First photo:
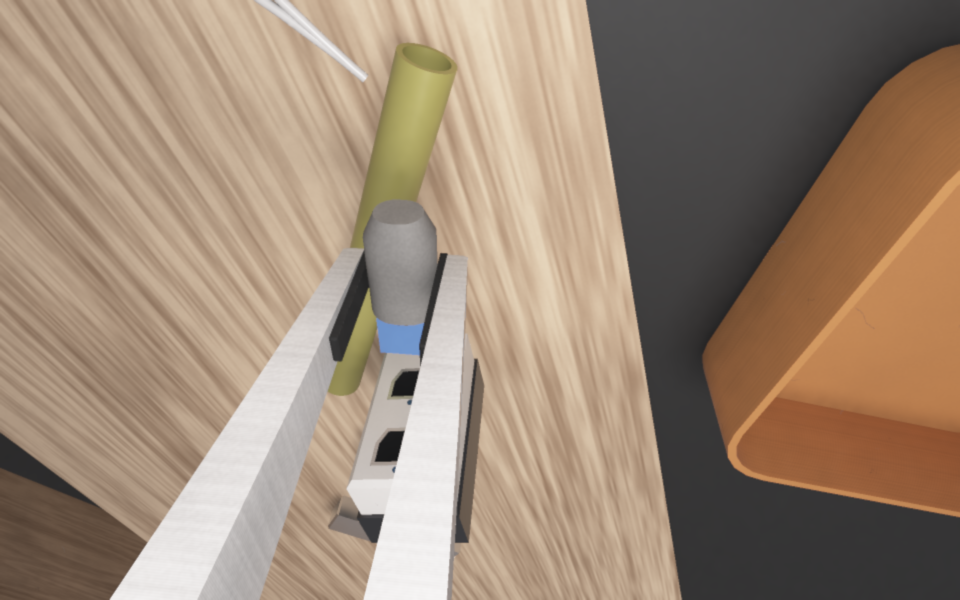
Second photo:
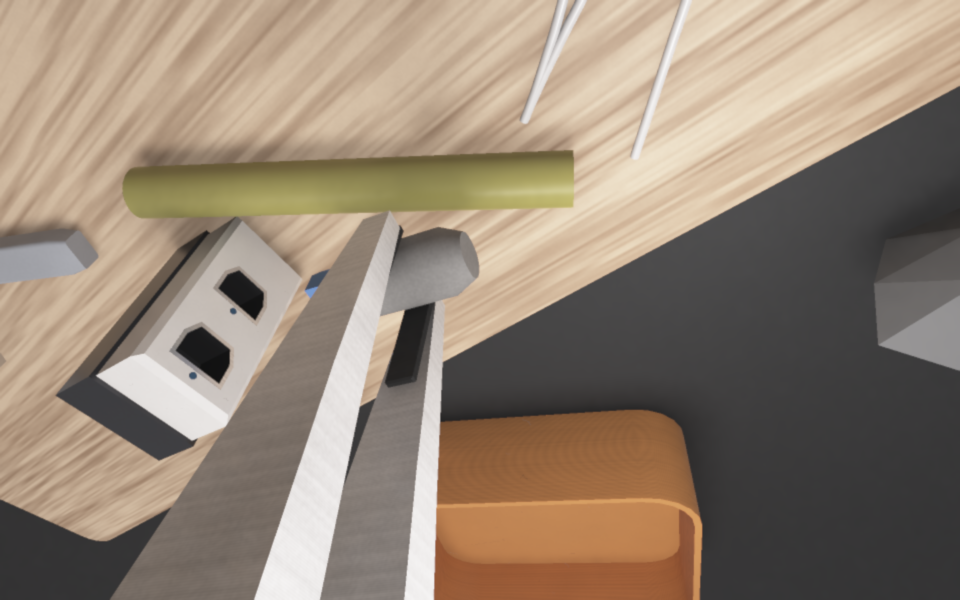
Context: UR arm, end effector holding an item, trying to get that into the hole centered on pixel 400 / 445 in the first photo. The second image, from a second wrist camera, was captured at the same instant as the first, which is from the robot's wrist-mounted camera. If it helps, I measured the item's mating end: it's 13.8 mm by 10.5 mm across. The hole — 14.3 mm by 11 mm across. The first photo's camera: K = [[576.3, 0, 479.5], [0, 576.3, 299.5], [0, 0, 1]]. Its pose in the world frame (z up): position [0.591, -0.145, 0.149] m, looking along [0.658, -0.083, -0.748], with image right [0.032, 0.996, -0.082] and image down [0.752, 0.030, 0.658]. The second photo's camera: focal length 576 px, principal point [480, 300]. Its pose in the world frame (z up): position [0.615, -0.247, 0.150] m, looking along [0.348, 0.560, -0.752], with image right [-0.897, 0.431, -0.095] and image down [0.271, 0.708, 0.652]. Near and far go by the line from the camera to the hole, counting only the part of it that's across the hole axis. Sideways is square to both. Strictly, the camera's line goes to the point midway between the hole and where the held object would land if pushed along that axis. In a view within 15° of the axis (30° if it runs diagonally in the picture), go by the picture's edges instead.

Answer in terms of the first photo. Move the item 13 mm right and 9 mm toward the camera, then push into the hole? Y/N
No. That move goes the wrong way. Tilt the item's tail end 10° left and 4° away from the camera, pivoting on its leading end. Move the item 13 mm left and 9 mm toward the camera. Then slide it straight in.
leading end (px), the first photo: [408, 341]
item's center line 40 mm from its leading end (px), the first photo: [399, 222]
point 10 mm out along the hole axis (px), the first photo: [392, 425]
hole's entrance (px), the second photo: [207, 352]
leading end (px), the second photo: [324, 297]
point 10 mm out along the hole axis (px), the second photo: [231, 340]
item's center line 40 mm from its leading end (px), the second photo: [459, 258]
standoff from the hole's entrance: 30 mm
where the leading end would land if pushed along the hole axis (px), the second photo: [249, 335]
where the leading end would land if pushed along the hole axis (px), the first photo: [432, 409]

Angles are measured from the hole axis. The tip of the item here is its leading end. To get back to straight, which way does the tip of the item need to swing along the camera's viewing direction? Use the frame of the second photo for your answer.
Away from the camera

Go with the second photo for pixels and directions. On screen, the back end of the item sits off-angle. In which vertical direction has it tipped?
Down
